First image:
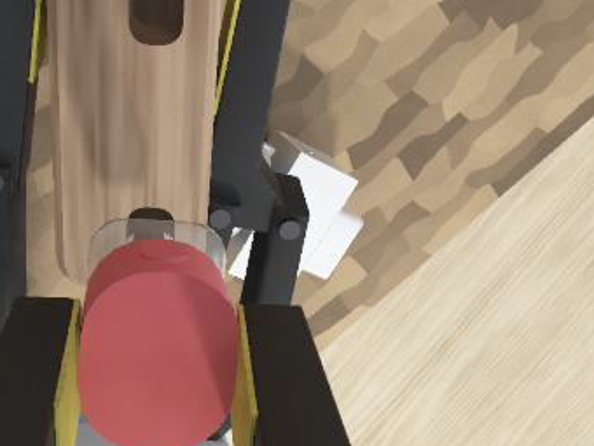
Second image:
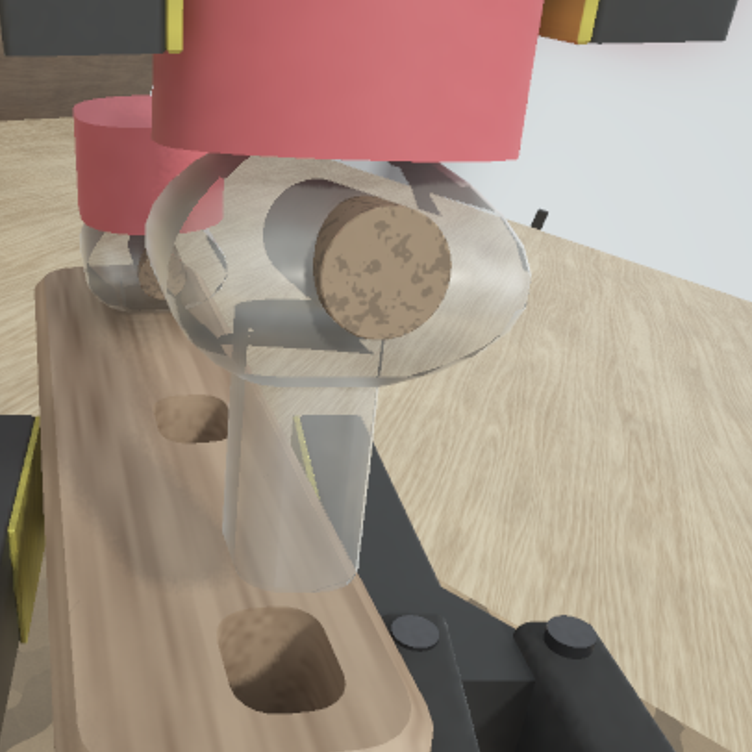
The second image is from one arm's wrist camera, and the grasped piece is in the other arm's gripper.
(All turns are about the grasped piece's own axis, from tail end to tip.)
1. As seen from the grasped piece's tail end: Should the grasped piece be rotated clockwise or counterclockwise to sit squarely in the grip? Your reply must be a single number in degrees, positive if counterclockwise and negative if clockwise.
2
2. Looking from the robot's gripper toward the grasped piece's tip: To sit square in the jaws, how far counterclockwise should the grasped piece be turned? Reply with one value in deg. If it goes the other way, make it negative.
2
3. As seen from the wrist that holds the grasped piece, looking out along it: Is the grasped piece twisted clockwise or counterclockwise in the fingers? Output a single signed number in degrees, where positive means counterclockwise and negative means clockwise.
-2
